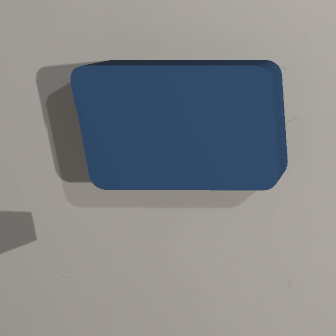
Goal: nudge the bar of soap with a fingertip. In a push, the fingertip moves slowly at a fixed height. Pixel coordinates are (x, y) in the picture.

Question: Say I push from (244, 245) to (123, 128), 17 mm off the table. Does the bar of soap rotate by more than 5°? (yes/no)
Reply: yes
